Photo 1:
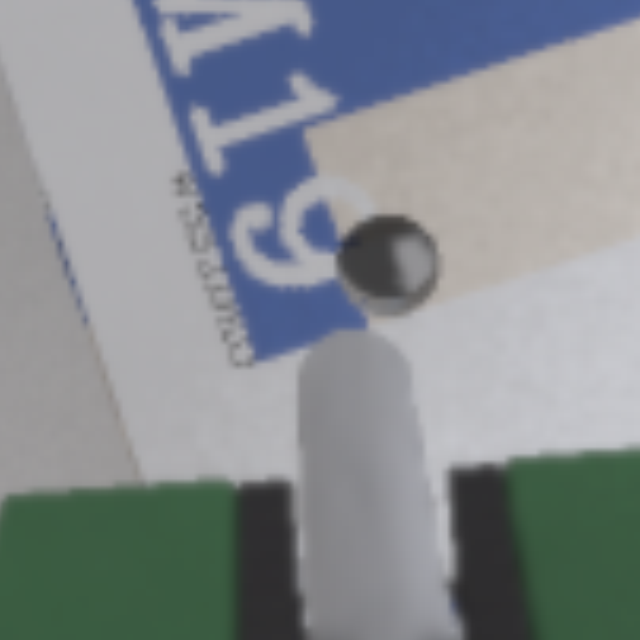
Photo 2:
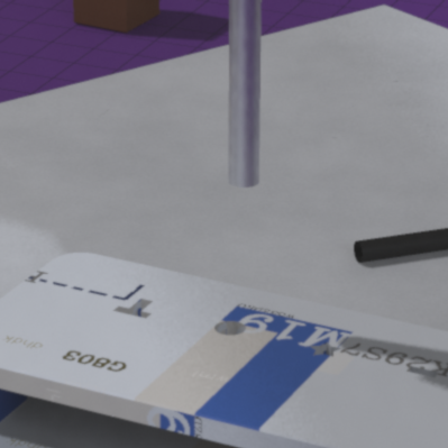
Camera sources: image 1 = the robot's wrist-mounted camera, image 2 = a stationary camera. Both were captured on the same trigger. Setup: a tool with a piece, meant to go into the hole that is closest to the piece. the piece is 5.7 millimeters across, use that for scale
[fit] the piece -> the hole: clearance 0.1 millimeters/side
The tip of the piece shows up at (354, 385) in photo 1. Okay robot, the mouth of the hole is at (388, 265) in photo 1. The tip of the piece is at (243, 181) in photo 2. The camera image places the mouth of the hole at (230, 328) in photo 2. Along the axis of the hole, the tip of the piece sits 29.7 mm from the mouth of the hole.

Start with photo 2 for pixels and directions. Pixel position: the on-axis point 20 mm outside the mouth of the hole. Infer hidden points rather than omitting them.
(231, 232)
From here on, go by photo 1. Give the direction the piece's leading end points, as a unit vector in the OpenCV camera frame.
[0.03, -0.01, 1.00]
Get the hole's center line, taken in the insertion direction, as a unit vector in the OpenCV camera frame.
[0.04, -0.01, 1.00]
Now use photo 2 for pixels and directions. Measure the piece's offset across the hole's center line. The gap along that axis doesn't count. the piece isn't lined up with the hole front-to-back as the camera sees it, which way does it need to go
forward, toward the camera
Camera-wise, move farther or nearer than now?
Nearer
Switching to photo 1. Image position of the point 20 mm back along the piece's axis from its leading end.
(366, 503)
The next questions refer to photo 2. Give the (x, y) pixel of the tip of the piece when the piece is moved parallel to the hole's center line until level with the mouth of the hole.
(242, 324)
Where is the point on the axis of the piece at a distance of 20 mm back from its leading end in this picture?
(244, 79)
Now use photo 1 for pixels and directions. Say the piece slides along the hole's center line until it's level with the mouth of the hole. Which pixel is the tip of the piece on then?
(344, 253)
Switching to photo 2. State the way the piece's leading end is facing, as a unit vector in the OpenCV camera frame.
[-0.04, 0.89, 0.45]
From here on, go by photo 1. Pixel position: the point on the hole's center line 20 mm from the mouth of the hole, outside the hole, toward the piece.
(399, 351)
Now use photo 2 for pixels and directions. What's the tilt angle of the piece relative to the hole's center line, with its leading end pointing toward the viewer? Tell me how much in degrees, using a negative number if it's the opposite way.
0
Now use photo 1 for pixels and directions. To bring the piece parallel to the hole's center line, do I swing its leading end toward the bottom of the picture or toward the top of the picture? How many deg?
0°
